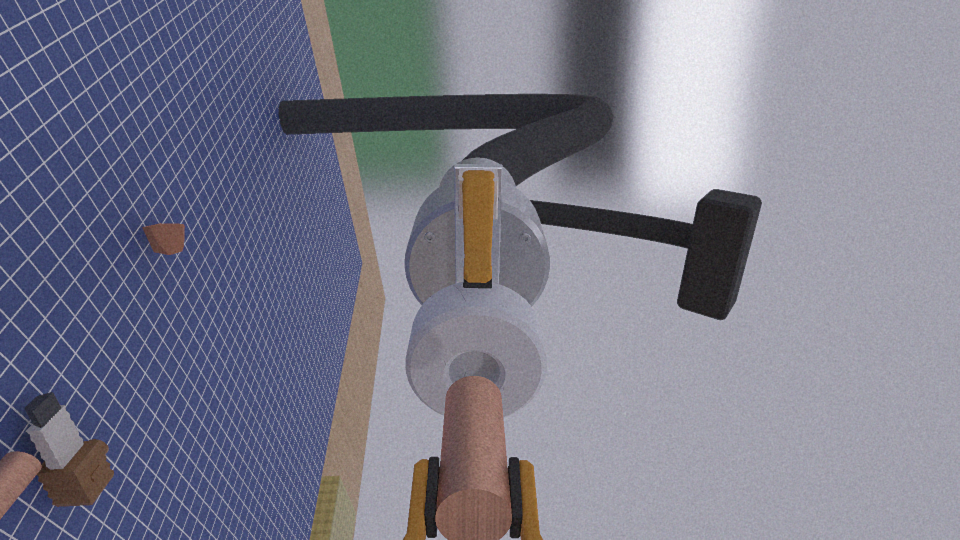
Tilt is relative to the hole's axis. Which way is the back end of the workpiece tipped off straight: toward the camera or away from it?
The back end is tipped toward the camera.
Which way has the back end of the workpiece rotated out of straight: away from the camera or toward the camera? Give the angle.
Toward the camera, 5°
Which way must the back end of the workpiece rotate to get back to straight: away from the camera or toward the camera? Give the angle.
Away from the camera, 5°
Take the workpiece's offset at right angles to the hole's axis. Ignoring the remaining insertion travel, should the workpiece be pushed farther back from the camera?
Yes.
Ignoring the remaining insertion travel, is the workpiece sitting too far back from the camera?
No.
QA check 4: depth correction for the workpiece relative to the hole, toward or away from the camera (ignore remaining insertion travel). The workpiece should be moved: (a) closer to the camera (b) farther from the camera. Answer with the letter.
b
